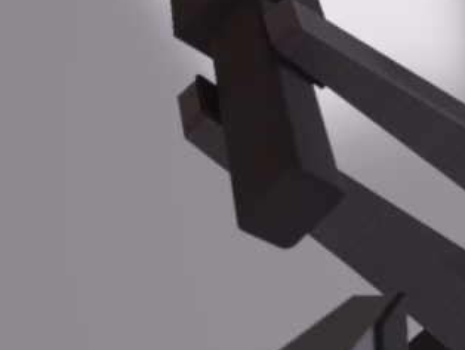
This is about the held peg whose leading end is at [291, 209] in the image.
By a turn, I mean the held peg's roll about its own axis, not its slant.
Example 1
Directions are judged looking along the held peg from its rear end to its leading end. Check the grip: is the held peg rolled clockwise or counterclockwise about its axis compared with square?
Clockwise

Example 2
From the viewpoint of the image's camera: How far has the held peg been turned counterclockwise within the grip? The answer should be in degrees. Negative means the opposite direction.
4
